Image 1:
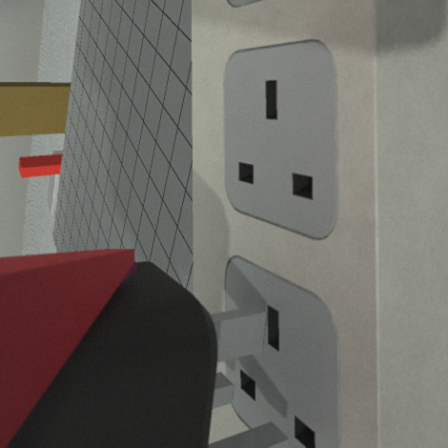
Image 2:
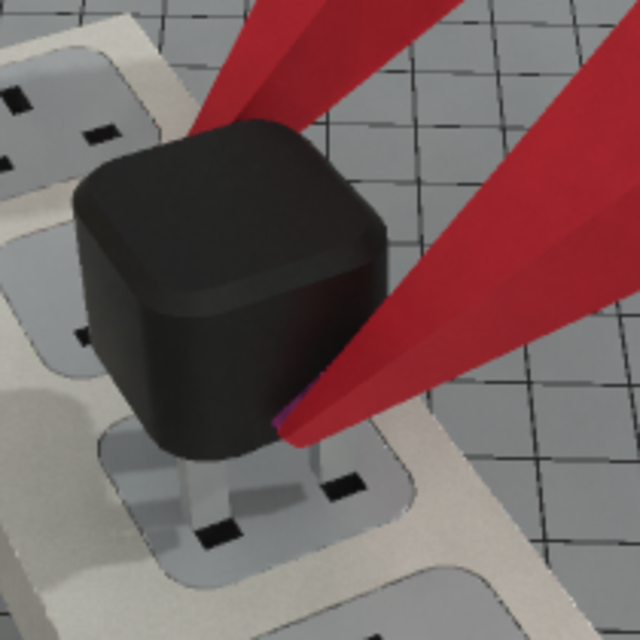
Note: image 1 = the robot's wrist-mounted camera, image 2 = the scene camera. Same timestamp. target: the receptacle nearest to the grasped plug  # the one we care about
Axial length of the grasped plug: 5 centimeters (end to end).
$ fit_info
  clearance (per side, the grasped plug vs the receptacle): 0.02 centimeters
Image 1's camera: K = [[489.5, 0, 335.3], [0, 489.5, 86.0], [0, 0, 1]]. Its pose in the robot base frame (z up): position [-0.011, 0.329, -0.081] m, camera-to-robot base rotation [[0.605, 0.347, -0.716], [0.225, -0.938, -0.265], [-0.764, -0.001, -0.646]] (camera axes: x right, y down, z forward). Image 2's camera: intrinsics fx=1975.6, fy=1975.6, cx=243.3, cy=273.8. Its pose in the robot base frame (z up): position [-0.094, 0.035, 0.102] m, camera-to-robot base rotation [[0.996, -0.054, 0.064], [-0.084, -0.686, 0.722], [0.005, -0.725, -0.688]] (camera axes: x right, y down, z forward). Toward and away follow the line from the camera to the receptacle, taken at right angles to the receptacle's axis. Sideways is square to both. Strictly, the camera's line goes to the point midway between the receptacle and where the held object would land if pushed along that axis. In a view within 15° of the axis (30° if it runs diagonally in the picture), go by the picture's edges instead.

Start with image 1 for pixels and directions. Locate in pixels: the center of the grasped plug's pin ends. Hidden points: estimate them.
(257, 364)
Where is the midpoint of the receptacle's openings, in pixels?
(273, 363)
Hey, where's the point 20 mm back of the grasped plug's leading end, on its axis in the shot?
(164, 389)
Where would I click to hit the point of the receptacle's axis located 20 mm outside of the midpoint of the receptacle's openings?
(183, 401)
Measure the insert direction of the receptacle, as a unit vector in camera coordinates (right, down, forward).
[0.76, 0.00, 0.65]
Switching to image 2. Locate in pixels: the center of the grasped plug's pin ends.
(245, 458)
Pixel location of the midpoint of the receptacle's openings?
(254, 468)
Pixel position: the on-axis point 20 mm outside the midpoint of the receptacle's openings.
(255, 382)
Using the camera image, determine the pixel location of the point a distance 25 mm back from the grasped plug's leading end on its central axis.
(236, 337)
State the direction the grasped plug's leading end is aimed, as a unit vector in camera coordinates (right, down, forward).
[0.06, 0.80, 0.60]
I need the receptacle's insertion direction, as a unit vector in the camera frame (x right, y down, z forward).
[0.00, 0.73, 0.69]
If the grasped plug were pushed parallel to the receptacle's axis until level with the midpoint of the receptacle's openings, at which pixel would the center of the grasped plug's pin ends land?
(245, 470)
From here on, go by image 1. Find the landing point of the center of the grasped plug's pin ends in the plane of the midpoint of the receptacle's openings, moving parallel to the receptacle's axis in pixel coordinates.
(269, 359)
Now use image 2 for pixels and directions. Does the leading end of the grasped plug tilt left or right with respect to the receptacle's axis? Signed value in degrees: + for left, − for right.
-4
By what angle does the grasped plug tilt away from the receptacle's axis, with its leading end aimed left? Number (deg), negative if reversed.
-4
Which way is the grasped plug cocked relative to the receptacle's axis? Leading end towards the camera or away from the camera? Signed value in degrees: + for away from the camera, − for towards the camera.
-6
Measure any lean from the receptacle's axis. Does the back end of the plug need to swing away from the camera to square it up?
No
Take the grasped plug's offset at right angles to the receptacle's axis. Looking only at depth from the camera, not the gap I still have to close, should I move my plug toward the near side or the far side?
Toward the far side.
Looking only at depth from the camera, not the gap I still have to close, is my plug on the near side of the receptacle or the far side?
It's on the near side.
